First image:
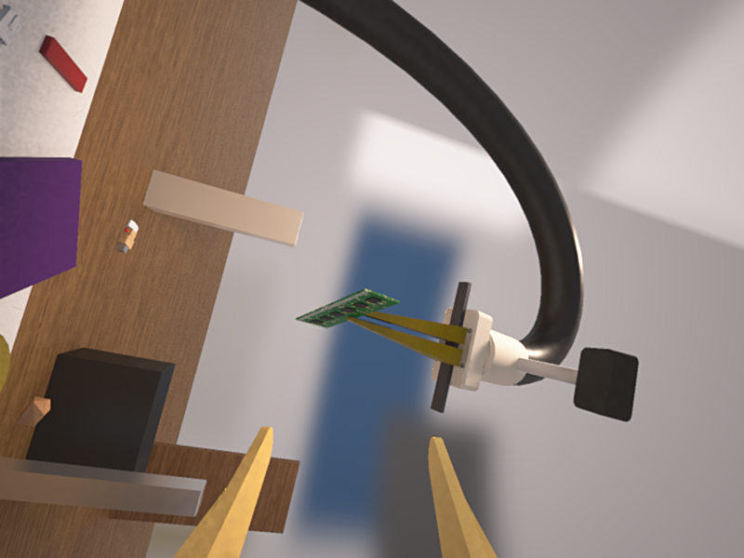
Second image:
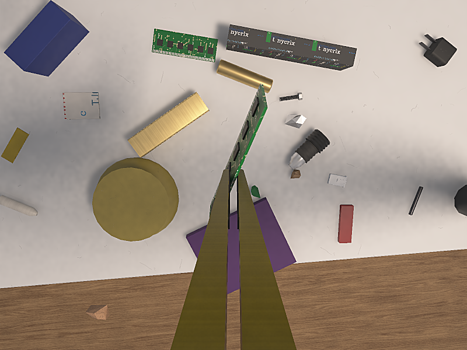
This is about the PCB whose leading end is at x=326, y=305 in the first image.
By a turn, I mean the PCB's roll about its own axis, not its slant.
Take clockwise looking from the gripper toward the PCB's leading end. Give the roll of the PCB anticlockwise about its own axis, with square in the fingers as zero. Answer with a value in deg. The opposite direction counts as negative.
-20
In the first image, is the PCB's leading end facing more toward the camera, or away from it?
Toward
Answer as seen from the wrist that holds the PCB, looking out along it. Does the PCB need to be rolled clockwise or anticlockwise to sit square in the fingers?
Anticlockwise
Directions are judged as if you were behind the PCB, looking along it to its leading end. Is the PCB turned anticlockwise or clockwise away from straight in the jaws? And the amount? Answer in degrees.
20° clockwise
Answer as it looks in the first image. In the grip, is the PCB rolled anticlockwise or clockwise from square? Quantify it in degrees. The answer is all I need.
20° anticlockwise
